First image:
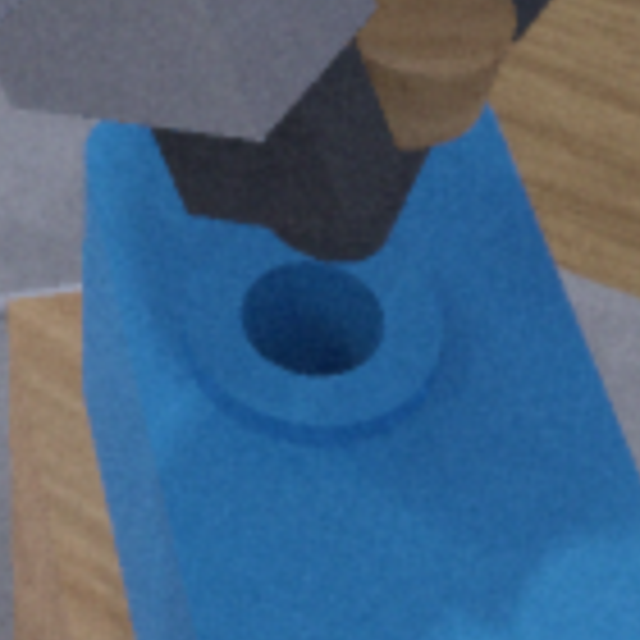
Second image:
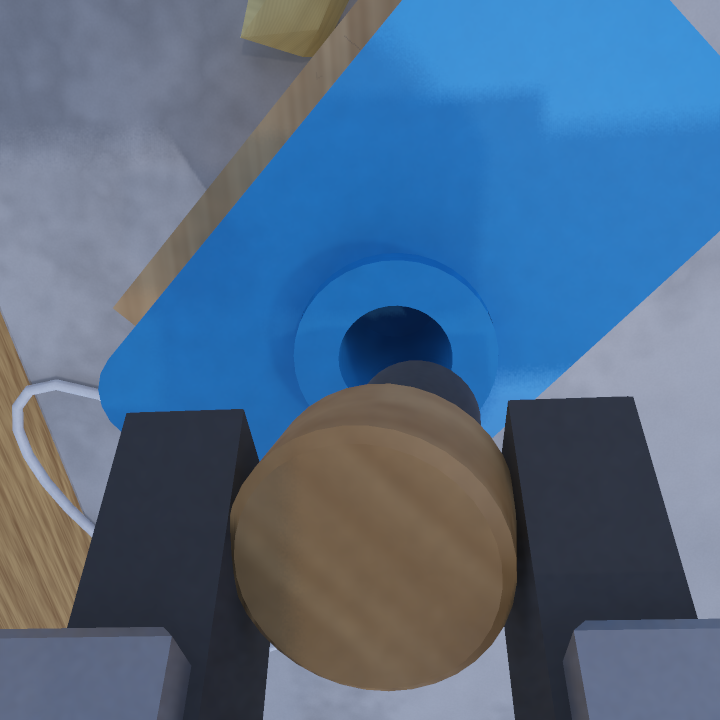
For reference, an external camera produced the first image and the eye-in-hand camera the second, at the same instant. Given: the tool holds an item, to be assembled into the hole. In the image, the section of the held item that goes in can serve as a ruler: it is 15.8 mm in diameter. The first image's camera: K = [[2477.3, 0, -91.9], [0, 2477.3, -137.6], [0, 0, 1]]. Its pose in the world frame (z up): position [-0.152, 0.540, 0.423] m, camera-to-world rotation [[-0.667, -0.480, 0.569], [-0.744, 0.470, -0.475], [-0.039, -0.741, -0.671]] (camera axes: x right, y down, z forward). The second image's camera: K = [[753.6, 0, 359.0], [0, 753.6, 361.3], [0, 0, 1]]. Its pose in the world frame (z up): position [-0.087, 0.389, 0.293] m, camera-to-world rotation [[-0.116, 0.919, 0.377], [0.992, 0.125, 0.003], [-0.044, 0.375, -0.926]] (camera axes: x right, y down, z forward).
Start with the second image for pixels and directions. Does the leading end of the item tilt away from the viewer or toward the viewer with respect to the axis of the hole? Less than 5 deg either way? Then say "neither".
away
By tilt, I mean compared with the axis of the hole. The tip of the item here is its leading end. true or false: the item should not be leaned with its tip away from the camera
true
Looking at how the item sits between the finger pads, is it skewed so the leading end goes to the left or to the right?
right
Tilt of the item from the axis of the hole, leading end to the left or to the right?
right
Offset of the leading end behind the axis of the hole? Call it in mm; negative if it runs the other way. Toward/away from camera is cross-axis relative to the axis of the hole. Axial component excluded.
-1.4
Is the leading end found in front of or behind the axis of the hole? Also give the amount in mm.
in front, 1.4 mm
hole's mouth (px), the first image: (312, 317)
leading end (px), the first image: (325, 212)
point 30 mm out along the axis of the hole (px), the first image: (332, 143)
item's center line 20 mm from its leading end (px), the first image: (374, 81)
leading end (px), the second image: (418, 420)
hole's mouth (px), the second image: (395, 360)
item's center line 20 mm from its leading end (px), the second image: (391, 494)
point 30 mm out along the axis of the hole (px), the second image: (395, 465)
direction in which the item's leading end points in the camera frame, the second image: [0.19, -0.26, 0.95]
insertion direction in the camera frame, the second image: [0.04, -0.37, 0.93]
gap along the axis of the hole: 22.2 mm
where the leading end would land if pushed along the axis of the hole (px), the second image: (413, 350)
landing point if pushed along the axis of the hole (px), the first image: (310, 338)
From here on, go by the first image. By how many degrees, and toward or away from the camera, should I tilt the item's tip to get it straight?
4 degrees, away from the camera.
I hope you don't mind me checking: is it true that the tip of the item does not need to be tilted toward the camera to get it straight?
Yes
